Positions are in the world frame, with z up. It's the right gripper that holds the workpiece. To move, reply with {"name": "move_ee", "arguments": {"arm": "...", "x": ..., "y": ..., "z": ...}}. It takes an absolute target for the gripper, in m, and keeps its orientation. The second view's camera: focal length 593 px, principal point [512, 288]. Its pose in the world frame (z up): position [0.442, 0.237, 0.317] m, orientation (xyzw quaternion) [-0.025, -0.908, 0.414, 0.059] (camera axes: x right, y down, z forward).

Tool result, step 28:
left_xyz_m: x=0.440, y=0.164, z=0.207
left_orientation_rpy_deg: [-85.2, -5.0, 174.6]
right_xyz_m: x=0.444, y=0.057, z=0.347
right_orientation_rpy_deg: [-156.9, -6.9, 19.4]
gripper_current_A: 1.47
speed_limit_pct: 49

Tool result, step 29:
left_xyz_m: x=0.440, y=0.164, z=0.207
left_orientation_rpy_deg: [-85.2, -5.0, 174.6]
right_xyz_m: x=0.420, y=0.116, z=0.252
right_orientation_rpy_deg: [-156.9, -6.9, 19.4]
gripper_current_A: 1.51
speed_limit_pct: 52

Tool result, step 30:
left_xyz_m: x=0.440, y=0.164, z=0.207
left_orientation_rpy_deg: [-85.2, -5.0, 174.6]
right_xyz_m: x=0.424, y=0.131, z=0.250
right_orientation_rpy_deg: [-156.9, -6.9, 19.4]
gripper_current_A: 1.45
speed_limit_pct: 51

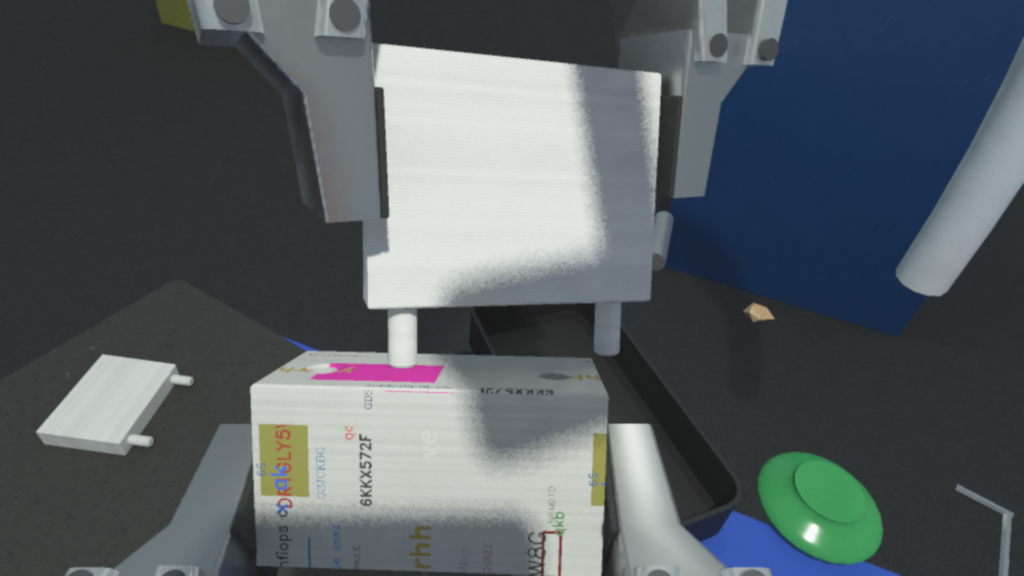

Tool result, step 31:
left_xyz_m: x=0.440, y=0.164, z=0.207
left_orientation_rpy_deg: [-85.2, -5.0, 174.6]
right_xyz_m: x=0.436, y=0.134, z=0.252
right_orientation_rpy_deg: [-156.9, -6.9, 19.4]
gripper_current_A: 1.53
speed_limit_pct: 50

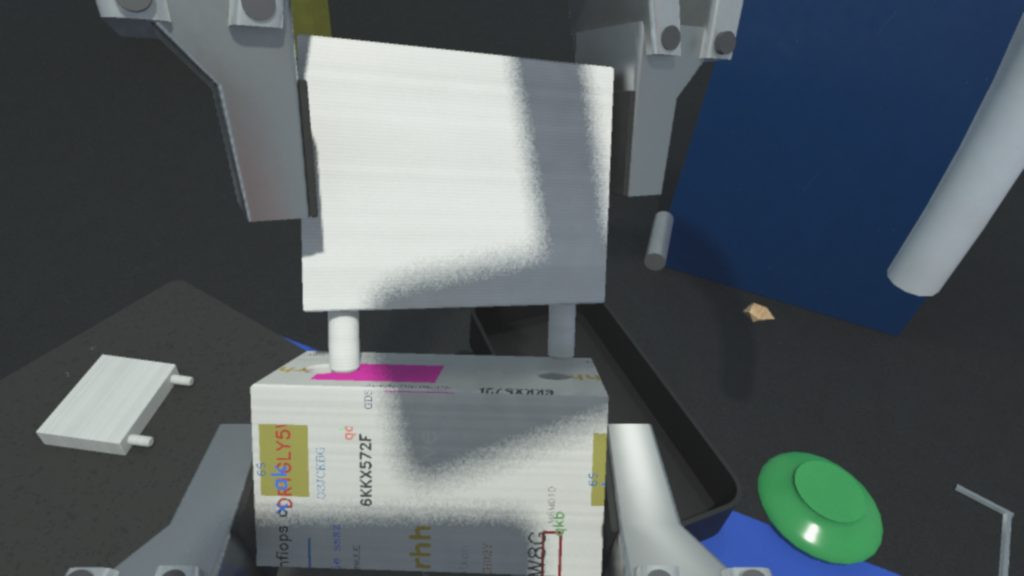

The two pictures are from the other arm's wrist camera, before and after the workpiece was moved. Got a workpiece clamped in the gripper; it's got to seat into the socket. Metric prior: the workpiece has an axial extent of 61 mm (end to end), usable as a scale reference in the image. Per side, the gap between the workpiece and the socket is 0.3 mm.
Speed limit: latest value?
50%
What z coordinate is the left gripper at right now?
0.207
